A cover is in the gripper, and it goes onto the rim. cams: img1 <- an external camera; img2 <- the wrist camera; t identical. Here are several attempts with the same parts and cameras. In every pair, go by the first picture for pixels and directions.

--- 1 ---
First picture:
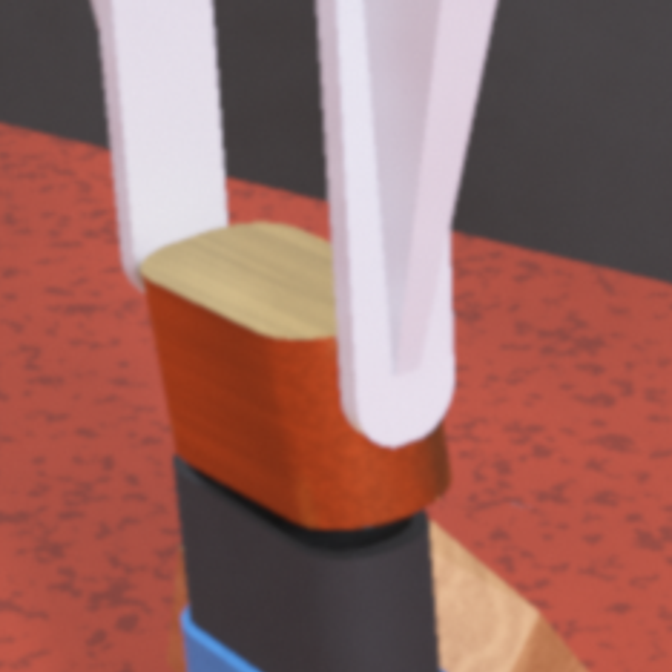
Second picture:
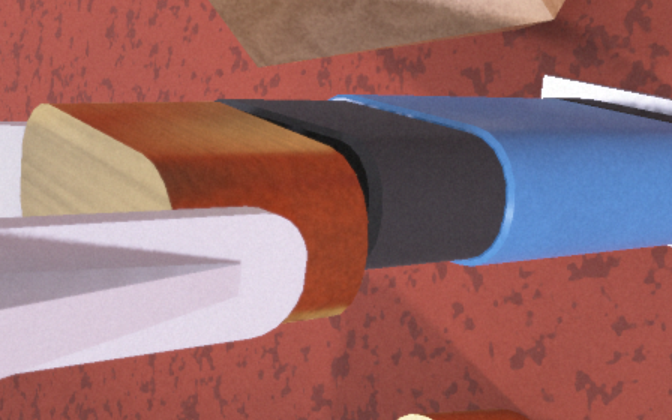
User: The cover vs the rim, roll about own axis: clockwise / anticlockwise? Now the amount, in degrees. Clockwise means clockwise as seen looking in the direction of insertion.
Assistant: Clockwise, 1.6°
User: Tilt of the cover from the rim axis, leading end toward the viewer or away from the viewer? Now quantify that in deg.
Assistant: Toward, 3.2°
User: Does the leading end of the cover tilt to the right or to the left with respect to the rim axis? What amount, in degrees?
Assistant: Right, 4.4°
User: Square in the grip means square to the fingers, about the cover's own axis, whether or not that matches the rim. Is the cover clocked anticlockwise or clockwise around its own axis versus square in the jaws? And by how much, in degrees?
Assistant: Clockwise, 1.4°
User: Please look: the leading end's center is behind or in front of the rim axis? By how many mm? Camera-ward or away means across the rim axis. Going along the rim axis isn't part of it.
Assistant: In front, 5.2 mm
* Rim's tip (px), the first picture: [298, 489]

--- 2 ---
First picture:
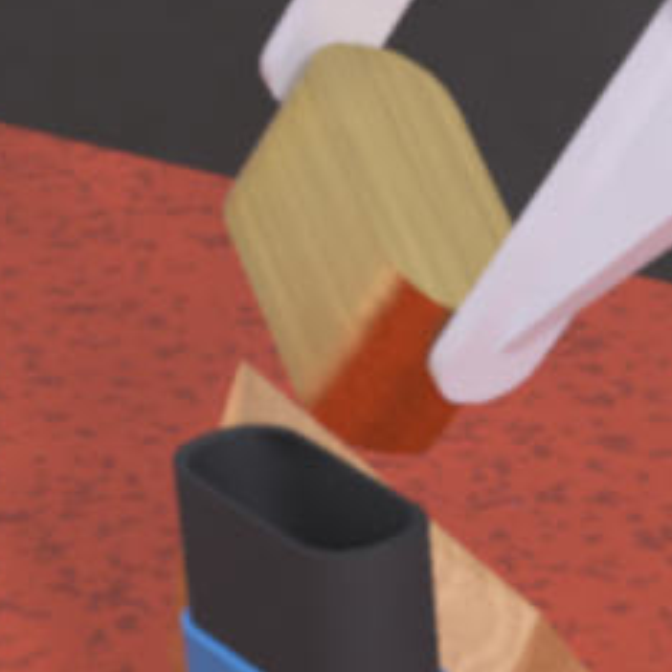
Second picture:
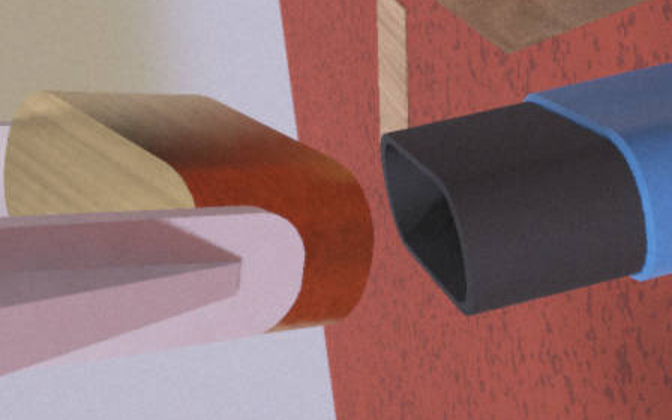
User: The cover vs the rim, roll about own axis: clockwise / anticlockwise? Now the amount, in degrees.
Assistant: Clockwise, 9.4°
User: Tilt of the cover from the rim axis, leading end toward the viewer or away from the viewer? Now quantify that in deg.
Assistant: Away, 18.5°
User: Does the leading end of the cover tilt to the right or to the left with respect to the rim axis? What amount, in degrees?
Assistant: Left, 29.6°
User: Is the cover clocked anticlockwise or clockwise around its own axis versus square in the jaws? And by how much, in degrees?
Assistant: Clockwise, 6.7°
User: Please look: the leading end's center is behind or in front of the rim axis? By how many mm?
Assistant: Behind, 3.4 mm
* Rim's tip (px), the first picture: [298, 489]

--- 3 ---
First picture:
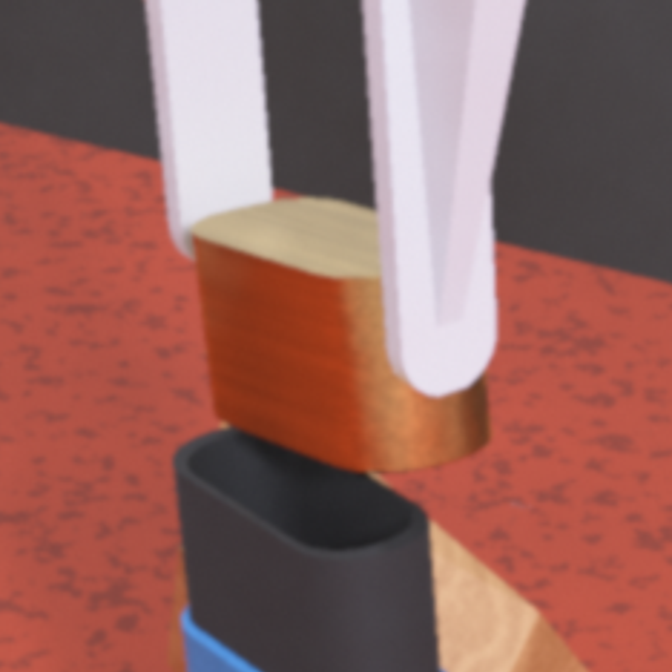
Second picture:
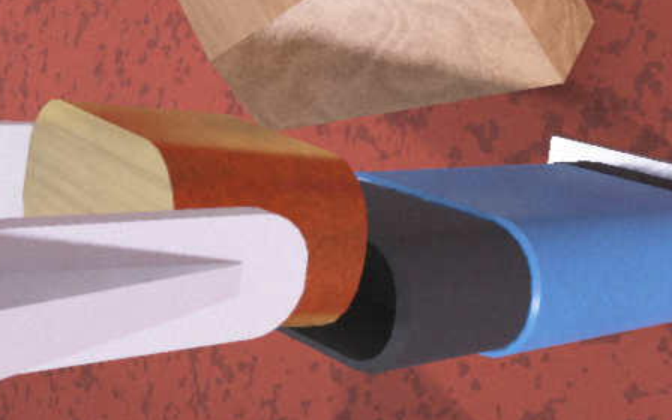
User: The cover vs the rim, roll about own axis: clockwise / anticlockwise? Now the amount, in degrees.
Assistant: 0.0°
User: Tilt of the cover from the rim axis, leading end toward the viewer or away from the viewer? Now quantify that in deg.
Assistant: Toward, 8.6°
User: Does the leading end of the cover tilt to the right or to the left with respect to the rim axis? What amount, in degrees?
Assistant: Right, 1.3°
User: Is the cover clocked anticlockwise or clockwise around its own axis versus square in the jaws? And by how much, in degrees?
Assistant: Clockwise, 0.2°
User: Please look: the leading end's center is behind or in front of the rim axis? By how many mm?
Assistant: Behind, 4.4 mm
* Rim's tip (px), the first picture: [298, 489]

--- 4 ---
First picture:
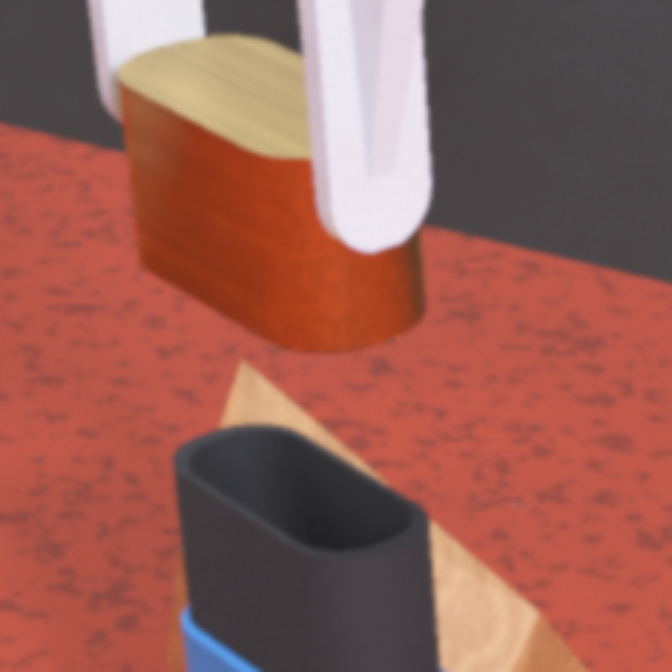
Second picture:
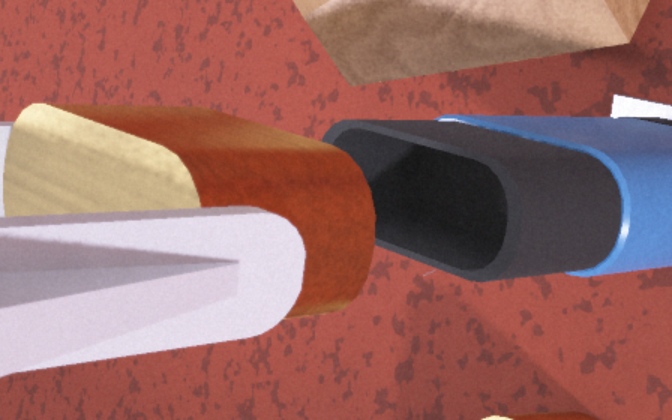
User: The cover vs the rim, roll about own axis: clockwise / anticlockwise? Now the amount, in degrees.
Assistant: 0.0°
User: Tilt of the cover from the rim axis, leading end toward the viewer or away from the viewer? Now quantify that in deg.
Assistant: 0.0°
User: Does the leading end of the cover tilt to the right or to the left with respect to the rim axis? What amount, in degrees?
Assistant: 0.0°
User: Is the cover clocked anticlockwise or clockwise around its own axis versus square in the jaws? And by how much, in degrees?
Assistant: 0.0°
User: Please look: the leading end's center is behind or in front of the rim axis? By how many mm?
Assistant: 0.0 mm
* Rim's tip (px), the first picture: [298, 489]

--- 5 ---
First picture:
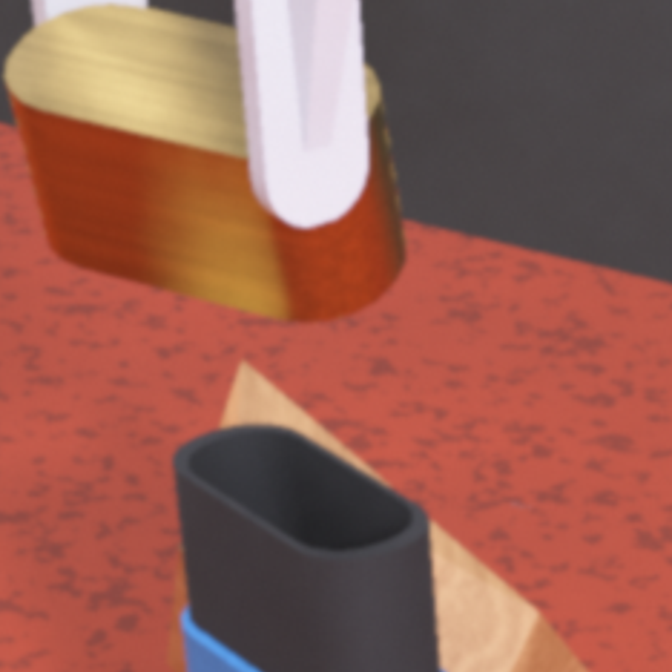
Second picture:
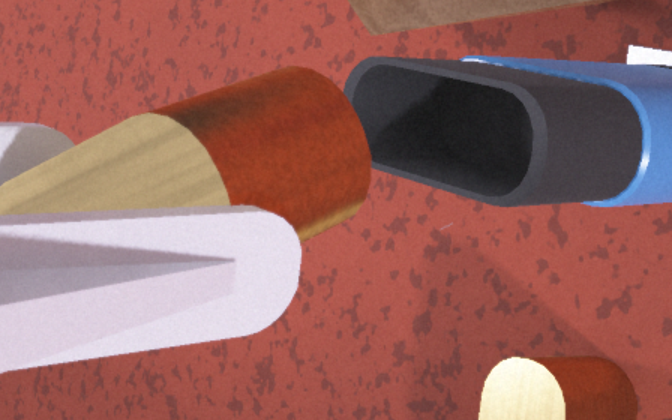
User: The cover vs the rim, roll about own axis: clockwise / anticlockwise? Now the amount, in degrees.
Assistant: Anticlockwise, 26.9°
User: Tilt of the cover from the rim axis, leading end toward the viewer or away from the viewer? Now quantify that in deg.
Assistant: Away, 16.6°
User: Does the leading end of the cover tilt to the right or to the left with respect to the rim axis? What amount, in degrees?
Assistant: Right, 4.8°
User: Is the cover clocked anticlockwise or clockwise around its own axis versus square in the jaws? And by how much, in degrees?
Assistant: Anticlockwise, 25.6°
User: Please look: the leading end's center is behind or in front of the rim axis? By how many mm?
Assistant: In front, 2.3 mm
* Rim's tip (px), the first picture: [298, 489]

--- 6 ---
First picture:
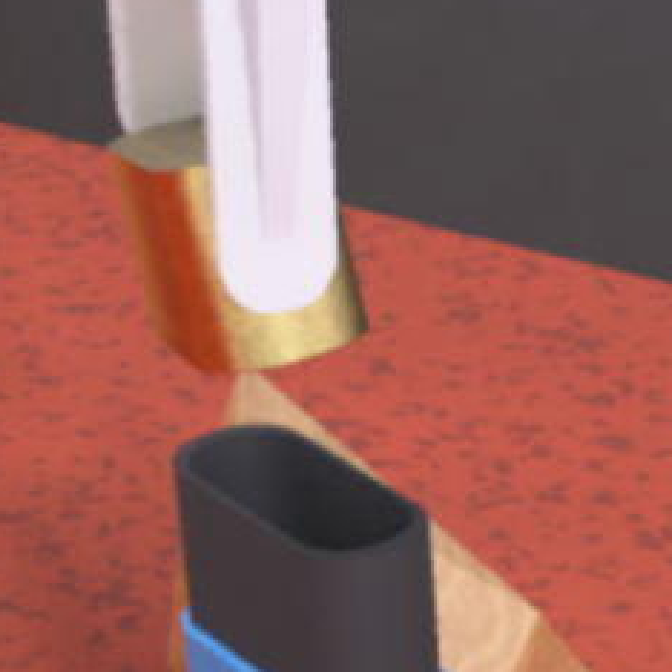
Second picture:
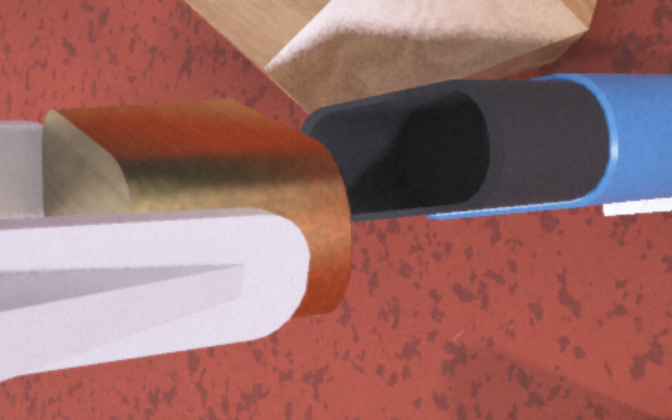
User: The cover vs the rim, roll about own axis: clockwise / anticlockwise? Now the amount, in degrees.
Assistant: Clockwise, 17.5°
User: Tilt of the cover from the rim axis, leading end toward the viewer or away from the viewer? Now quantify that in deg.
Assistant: Toward, 13.3°
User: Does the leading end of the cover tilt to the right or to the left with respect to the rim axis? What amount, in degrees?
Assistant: Right, 8.2°
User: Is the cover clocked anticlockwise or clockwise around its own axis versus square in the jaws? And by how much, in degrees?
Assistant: Anticlockwise, 0.7°
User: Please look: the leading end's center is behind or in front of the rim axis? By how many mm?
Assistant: In front, 4.1 mm
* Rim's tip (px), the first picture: [298, 489]
